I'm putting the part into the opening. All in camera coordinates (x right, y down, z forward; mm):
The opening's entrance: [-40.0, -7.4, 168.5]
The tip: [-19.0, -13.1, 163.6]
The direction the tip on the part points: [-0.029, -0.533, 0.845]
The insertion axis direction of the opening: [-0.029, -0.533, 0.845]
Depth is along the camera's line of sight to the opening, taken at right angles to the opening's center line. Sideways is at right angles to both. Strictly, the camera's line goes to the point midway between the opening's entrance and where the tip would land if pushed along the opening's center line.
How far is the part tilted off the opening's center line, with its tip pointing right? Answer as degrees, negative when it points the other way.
0
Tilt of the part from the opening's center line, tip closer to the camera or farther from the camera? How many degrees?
0 degrees
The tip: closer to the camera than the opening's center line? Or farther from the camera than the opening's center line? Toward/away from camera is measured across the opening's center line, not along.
Closer
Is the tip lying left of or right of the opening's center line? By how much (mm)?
18 mm right
